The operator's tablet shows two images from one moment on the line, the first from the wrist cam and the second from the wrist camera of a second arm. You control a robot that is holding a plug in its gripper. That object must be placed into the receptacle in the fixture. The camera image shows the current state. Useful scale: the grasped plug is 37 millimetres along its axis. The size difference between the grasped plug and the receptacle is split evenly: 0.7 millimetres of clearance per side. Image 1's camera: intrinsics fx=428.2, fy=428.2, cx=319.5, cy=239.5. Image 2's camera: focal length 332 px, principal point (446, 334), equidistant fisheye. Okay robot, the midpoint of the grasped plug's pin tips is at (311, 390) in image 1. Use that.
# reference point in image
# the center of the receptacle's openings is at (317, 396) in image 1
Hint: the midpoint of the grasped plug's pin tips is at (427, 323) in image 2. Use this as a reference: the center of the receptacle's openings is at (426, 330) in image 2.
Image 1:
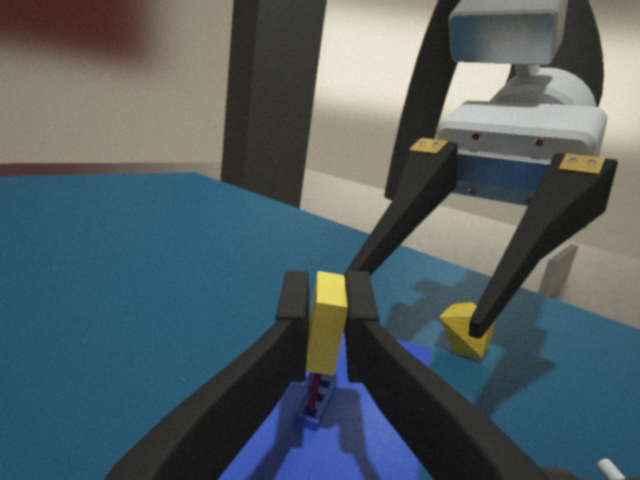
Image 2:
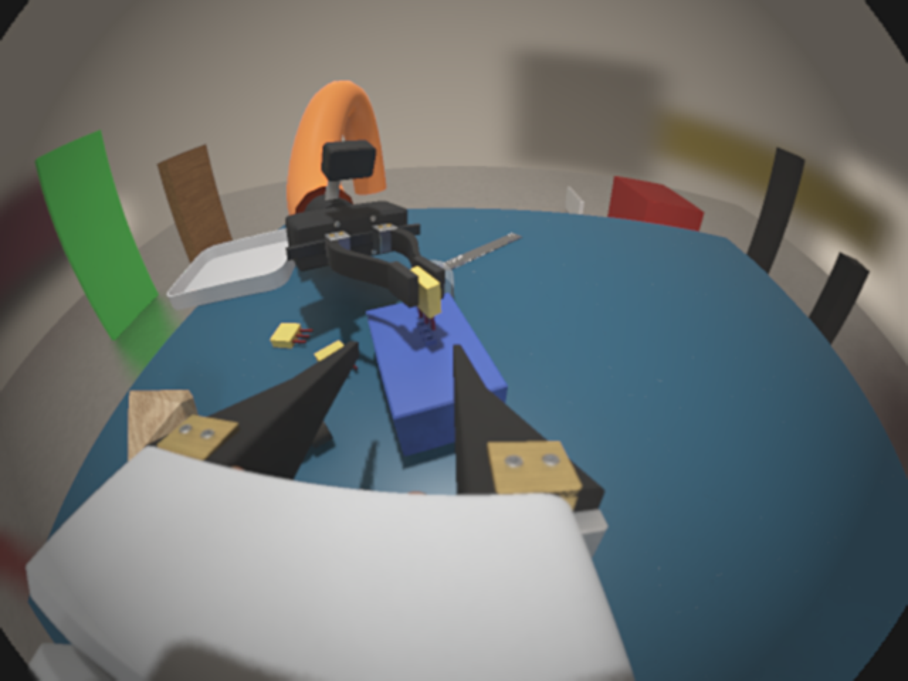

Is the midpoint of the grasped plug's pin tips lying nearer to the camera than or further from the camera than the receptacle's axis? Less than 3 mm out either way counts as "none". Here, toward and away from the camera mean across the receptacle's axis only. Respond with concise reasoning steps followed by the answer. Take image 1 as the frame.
Image 1: lower end at (311, 390), receptacle at (317, 396)
Image 2: lower end at (427, 323), receptacle at (426, 330)
Let g be the gap along the axis, d the offset away from image 1's camera, and s the offset to the right in image 1
s ≈ -2.2 mm
In image 1 it looks 1.6 mm out along the axis: 0.8 g + 0.6 d + 0.01 s = 1.6
In image 2 it looks 4.7 mm out along the axis: 0.77 g - 0.58 d - 0.26 s = 4.7
Solving: g = 3.7 mm, d = -2.2 mm
Final answer: none

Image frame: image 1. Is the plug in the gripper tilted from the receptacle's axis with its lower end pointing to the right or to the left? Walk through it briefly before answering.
Lower end at (311, 390)
30 mm back along its center line: (327, 308)
If it were straight, that would be at (324, 309)
The difference has a component of 2.7 px to the right
At about 3.21 px/mm, that's 2.7 / 3.21 = 0.8 mm
Its upper end leans asin(0.8 / 30) = 2° that way, so its lower end points to the left
Final answer: Left

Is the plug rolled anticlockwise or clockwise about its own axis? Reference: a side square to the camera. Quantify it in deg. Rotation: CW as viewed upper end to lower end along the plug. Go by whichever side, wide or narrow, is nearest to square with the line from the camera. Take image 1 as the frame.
Anticlockwise, 5°

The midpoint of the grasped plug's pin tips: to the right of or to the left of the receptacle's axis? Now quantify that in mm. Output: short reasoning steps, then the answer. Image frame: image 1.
Lower end at (311, 390), receptacle at (317, 396)
Gap along the axis ≈ 3.7 mm
Pushed straight in, it lands at (310, 399)
Its miss has a component of 6.4 px to the left
Scale that way ≈ 2.97 px/mm
Offset = 6.4 / 2.97 = 2.2 mm
Final answer: Left, 2.2 mm

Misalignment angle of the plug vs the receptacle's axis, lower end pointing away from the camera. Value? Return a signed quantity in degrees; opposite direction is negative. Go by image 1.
-2

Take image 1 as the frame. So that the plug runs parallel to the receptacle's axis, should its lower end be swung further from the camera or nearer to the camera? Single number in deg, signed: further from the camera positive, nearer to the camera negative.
2

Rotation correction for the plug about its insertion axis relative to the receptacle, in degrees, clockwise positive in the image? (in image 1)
+16

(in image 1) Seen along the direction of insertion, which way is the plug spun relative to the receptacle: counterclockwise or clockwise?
It's spun counterclockwise.

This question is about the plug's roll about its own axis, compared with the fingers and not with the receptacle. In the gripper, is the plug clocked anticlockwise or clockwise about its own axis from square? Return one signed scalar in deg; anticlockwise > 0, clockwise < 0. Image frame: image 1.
0
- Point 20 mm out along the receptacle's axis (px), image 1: (325, 345)
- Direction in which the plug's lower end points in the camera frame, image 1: [-0.17, 0.95, 0.27]
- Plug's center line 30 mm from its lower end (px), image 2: (423, 286)
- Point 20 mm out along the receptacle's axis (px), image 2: (423, 306)
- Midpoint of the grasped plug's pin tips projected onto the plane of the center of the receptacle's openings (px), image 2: (427, 327)
